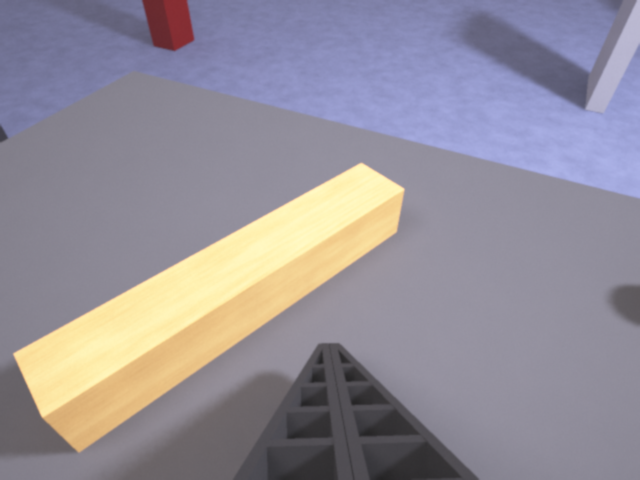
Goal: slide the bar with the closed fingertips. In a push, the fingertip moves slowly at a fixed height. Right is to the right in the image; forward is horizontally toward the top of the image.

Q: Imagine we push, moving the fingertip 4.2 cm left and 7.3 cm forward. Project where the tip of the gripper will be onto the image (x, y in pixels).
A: (243, 225)

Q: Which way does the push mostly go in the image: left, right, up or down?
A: up

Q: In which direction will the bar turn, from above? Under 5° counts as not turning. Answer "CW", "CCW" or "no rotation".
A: CCW
